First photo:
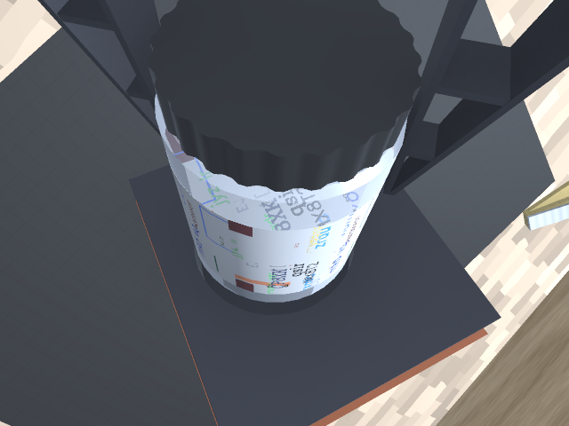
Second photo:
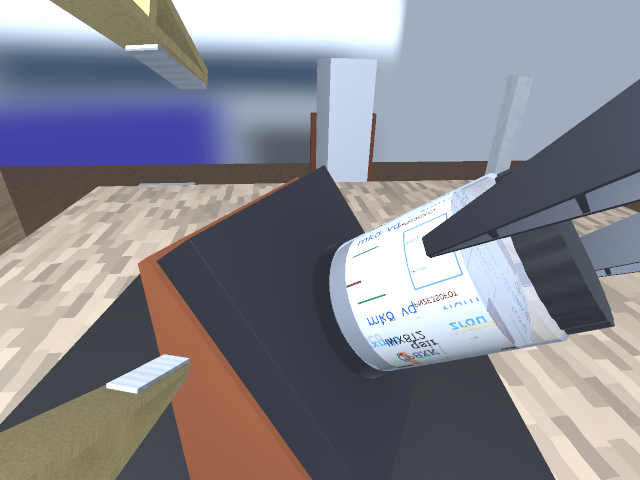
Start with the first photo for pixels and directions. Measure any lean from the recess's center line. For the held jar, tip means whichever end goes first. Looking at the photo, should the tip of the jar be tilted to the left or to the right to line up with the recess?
To the right.

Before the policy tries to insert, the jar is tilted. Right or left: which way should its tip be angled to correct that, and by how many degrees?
Right, 4 degrees
